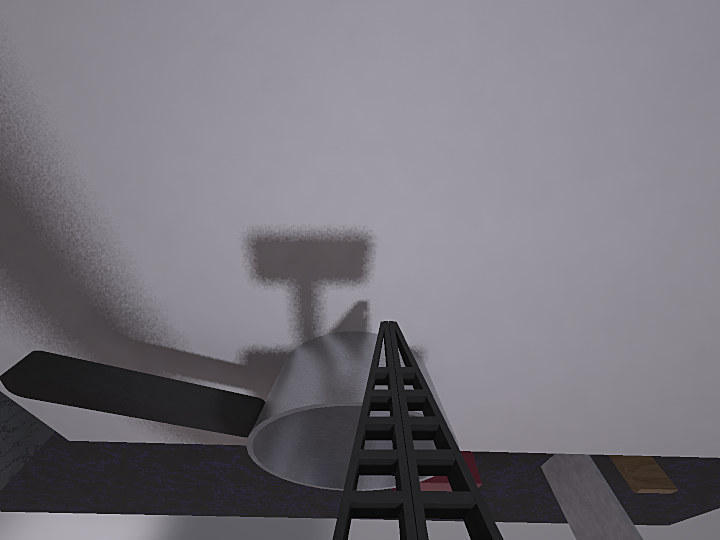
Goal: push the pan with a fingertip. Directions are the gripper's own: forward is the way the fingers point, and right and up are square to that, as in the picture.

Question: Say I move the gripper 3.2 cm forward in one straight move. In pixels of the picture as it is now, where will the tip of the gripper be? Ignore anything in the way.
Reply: (382, 276)

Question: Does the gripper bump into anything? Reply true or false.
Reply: false

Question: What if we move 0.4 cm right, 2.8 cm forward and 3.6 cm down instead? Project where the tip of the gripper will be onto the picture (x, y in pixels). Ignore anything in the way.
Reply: (387, 332)

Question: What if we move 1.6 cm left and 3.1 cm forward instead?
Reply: (350, 278)
